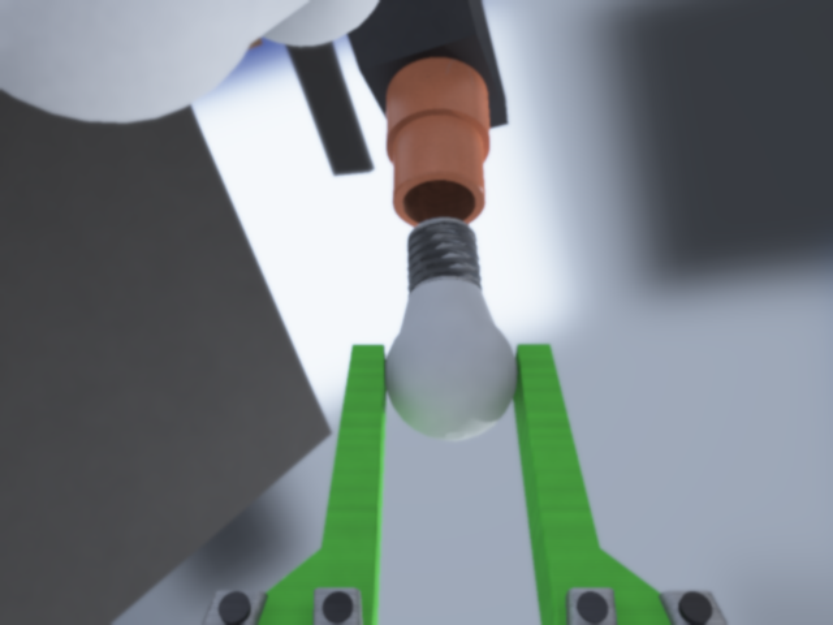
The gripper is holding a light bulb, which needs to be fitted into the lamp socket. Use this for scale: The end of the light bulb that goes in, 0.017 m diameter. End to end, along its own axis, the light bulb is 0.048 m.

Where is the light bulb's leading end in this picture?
(441, 238)

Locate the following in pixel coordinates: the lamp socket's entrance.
(439, 204)

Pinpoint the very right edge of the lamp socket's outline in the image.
(475, 203)

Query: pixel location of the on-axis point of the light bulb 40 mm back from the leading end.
(452, 396)

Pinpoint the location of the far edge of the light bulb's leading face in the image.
(441, 257)

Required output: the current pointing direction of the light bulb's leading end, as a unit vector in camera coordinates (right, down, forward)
[-0.04, -0.86, 0.51]

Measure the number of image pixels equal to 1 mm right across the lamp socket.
4.2

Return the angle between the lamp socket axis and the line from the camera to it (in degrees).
50°

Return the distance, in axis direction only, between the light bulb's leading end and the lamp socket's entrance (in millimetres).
9.6 mm

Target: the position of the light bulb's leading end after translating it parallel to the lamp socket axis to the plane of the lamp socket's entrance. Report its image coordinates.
(440, 206)

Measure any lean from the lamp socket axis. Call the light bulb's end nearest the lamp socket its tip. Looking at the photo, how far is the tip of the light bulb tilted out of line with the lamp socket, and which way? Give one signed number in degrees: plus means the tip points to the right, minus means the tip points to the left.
-2°

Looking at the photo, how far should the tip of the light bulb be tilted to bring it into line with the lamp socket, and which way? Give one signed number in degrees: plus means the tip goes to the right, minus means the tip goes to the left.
2°
